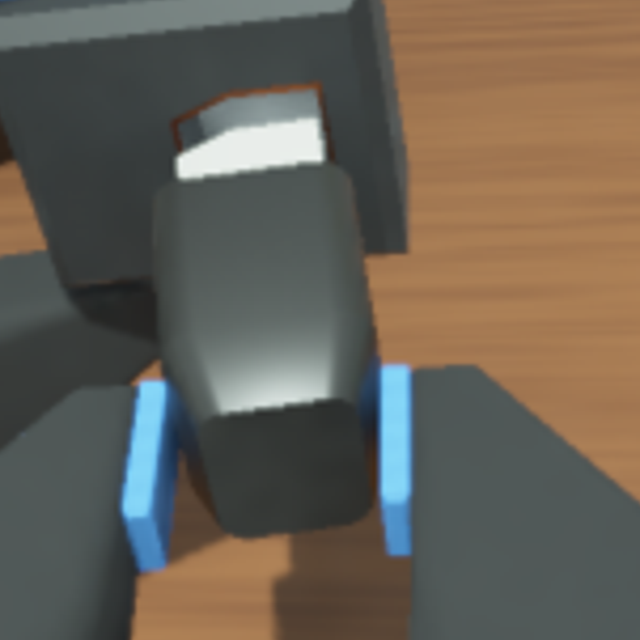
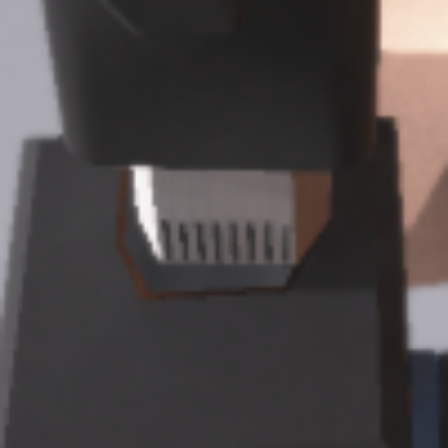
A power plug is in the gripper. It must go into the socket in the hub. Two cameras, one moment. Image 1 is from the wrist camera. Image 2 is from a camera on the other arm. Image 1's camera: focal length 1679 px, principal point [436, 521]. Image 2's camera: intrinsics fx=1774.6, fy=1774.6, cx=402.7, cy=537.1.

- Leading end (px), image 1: [256, 188]
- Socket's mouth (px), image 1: [258, 162]
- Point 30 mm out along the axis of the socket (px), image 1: [236, 392]
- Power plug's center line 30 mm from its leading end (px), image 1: [283, 434]
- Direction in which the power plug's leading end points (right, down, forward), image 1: [-0.14, -0.76, 0.63]
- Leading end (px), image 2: [235, 209]
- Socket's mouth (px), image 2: [218, 224]
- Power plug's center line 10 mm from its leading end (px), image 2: [226, 91]
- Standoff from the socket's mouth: 1.8 mm
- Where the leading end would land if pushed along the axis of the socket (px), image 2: [238, 227]
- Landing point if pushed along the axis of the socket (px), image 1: [257, 176]
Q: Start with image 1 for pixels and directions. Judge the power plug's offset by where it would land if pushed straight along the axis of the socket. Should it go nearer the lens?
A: Yes
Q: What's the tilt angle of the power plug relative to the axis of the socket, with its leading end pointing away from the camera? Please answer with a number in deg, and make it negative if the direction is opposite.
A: -1.9
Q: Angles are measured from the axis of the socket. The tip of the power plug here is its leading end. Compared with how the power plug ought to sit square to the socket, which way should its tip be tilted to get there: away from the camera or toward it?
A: Away from the camera
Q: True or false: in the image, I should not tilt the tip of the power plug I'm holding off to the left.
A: True
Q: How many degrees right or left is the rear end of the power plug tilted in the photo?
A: 7.5° right.
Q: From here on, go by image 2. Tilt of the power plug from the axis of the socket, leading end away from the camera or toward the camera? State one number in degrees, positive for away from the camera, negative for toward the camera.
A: -6.0
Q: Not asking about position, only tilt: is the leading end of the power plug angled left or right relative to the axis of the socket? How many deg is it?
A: Left, 4.8 degrees
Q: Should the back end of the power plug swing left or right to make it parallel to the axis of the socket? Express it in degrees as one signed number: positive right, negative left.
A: -4.8
